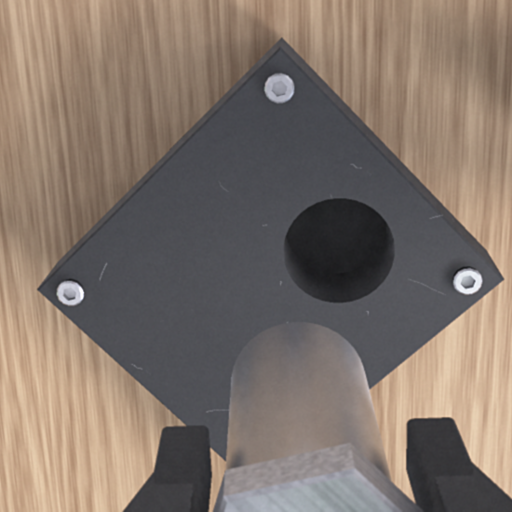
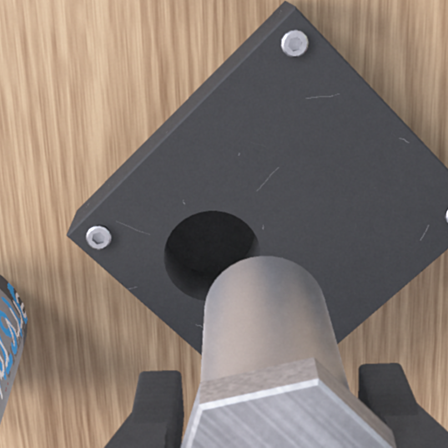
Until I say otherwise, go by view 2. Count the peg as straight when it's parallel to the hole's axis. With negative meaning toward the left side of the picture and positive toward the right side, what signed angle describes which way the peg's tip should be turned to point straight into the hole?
-2°

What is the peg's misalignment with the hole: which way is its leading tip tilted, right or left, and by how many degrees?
Right, 2 degrees

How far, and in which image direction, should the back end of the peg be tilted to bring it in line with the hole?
2° to the right

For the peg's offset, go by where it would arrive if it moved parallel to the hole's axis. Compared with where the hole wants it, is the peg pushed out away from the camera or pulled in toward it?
Pulled in

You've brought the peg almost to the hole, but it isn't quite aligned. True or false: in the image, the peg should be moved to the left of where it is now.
True

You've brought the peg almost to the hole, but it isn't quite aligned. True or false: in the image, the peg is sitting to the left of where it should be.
False
